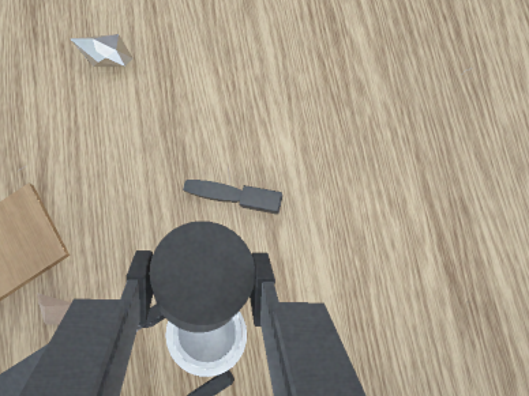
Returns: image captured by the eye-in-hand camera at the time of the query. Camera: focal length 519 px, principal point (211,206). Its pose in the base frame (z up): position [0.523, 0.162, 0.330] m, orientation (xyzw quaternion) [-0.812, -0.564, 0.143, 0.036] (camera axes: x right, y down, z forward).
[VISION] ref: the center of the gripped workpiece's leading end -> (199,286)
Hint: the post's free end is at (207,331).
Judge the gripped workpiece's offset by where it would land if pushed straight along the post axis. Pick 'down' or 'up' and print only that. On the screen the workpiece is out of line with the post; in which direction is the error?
up
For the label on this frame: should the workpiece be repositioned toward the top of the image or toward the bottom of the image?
Bottom
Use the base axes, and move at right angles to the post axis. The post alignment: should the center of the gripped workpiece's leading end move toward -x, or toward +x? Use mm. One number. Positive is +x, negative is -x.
16
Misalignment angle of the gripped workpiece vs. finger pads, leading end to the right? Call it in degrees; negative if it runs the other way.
-3
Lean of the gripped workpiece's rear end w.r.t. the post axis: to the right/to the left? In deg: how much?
right, 2°
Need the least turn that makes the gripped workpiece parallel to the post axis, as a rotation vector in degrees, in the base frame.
[2, 0, 0]
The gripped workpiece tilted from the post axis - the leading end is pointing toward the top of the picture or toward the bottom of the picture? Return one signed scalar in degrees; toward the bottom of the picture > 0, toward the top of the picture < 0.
1
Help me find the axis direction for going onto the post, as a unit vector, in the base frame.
[0.00, -0.24, -0.97]
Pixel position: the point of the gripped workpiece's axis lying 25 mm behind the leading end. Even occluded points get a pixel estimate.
(202,273)
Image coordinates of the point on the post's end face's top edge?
(207,297)
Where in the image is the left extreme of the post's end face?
(173,331)
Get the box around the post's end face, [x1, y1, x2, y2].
[173, 297, 241, 367]
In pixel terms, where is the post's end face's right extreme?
(241,332)
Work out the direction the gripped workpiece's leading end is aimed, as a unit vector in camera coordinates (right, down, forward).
[-0.06, 0.31, 0.95]
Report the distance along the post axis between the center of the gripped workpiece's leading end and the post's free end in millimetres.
Hard to tell when looking along the axis: about 9 to 32 mm. A look from the side would settle it.
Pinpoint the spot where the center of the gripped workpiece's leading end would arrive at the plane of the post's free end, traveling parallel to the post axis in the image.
(198,293)
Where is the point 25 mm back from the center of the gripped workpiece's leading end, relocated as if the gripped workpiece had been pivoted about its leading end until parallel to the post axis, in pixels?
(200,274)
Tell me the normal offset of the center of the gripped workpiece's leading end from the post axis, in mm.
16 mm
